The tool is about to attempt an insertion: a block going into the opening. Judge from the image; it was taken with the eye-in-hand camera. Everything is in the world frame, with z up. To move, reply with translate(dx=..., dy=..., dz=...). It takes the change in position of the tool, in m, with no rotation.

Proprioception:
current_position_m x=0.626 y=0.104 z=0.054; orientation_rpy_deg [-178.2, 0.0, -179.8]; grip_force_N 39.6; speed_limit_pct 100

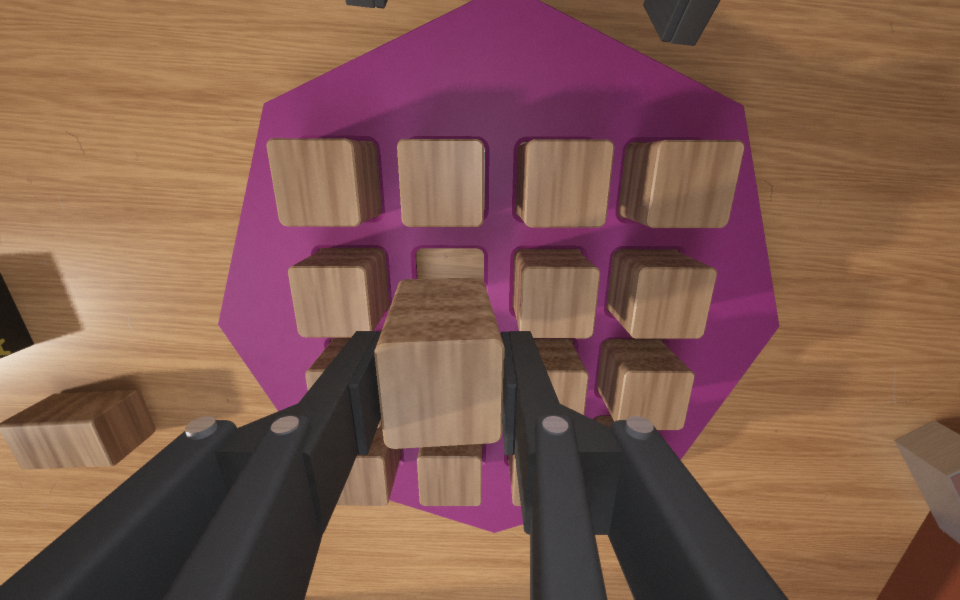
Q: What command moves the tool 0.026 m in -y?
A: translate(dx=0.000, dy=-0.026, dz=0.000)
